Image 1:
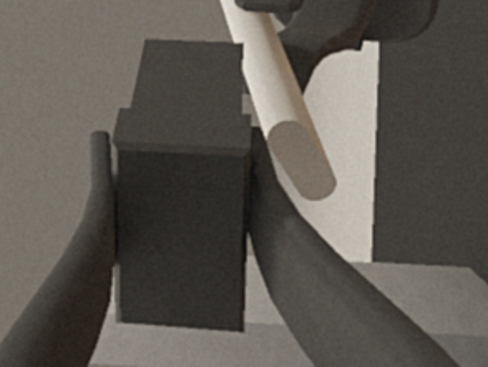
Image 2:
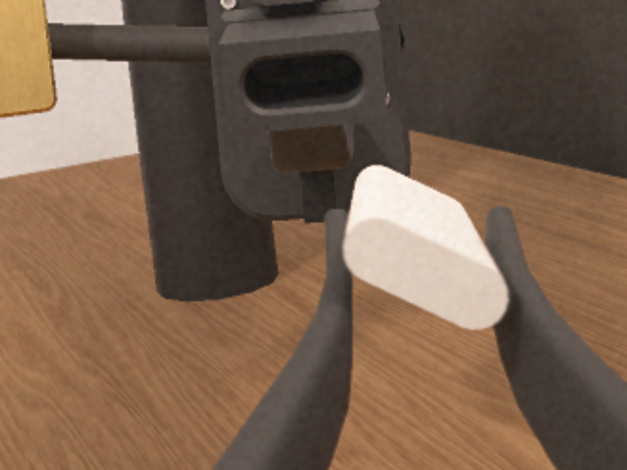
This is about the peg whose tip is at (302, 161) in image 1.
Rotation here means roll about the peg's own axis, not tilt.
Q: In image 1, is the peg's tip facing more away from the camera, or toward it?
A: Toward
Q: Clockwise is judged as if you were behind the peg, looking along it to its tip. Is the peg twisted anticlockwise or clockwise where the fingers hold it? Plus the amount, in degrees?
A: 26° clockwise
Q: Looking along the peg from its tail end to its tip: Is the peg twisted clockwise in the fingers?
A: Yes
